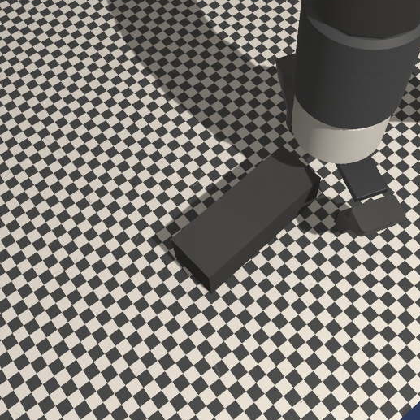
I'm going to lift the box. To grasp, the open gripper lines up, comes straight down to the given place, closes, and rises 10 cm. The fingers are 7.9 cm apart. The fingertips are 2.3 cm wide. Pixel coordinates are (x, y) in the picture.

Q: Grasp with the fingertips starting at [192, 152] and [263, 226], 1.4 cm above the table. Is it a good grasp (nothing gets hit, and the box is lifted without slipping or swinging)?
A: No.
